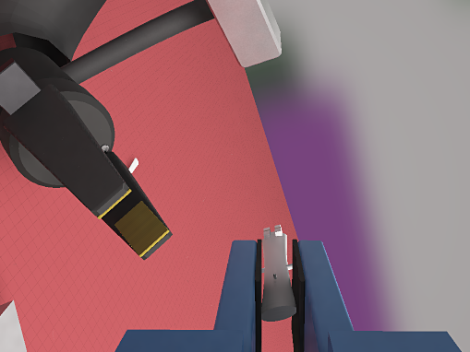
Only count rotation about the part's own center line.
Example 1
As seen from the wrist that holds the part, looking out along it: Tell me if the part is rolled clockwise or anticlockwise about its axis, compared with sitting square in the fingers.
Anticlockwise
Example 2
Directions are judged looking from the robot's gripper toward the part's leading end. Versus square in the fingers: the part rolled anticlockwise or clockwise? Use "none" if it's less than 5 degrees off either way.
Anticlockwise
